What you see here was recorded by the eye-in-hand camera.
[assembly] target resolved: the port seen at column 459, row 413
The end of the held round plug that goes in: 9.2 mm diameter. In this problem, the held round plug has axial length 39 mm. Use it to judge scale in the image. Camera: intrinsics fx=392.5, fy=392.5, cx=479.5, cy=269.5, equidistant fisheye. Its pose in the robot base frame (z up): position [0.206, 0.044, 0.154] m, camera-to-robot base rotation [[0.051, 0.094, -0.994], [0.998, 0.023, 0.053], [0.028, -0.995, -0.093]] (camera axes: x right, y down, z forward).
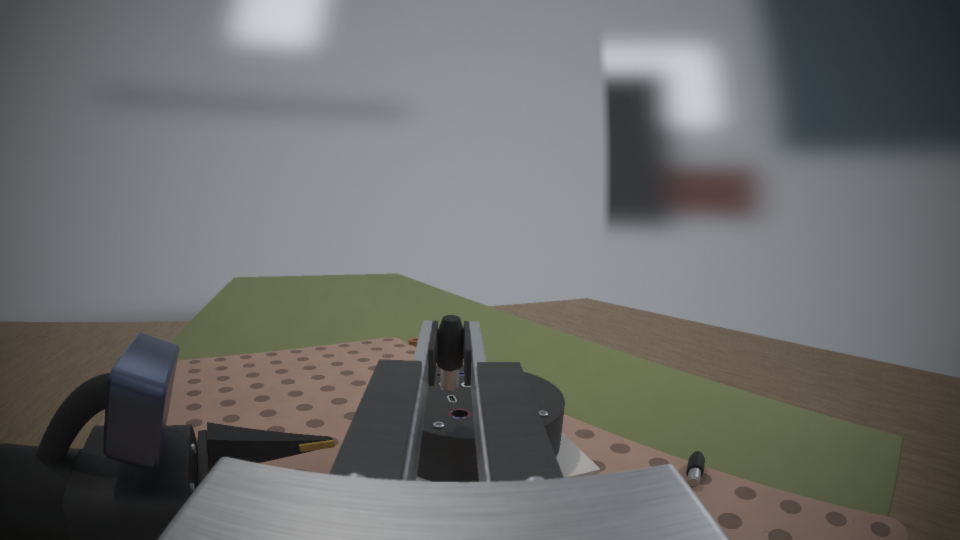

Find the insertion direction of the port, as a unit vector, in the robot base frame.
[0.00, 0.00, -1.00]
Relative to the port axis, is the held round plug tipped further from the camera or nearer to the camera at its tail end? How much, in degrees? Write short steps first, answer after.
Tip at (449, 388)
30 mm back along its center line: (450, 335)
If it were straight, that would be at (449, 331)
The difference has a component of 2.4 px nearer to the camera
At about 0.52 px/mm, that's 2.4 / 0.52 = 4.6 mm
Its tail end leans asin(4.6 / 30) = 9° that way, so its tip points further from the camera
So: 9° nearer
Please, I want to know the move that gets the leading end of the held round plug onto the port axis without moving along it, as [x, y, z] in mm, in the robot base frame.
[-11.9, 5.5, 0.0]
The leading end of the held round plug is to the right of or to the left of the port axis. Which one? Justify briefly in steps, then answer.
Tip at (449, 388), port at (459, 413)
Gap along the axis ≈ 20.3 mm
Pushed straight in, it lands at (449, 423)
Its miss has a component of 10.4 px to the left
Scale that way ≈ 1.85 px/mm
Offset = 10.4 / 1.85 = 5.6 mm
So: Left
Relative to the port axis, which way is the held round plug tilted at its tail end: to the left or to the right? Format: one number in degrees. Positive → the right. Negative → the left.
1
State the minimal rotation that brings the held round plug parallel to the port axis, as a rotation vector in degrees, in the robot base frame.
[1, -9, 0]
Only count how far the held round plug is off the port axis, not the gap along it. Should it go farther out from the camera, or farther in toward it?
Farther out from the camera, 11.9 mm.
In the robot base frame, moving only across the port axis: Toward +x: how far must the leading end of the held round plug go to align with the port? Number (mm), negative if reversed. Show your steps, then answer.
Move to the right ≈ 5.6 mm, along [-0.01, 1.00, 0.00]
Move further from the camera ≈ 11.9 mm, along [-1.00, -0.01, 0.00]
x: 5.6 × -0.01 + 11.9 × -1.0 = -12.0 mm
So: -12.0
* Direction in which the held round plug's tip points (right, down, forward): [-0.05, 0.97, 0.24]
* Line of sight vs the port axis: 64°
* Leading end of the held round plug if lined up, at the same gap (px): (460, 380)
